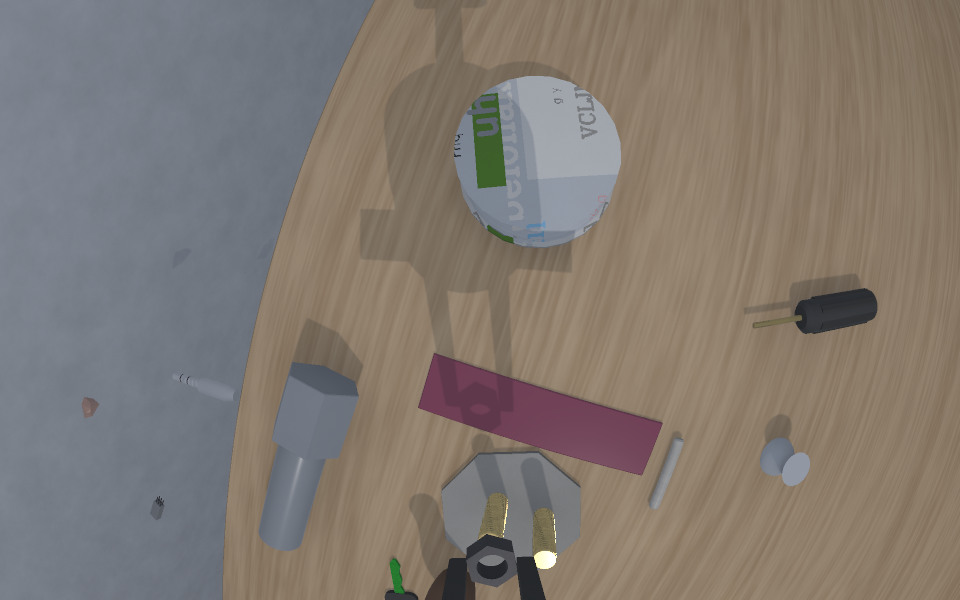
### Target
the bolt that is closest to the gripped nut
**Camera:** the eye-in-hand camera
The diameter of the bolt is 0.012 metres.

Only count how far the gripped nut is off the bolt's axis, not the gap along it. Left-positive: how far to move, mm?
1.8 mm
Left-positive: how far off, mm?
-1.8 mm
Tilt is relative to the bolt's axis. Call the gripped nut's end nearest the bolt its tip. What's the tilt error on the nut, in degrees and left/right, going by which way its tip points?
8° left
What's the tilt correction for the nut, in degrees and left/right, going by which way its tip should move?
8° right
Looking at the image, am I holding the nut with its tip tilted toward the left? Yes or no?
Yes
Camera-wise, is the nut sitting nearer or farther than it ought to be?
nearer
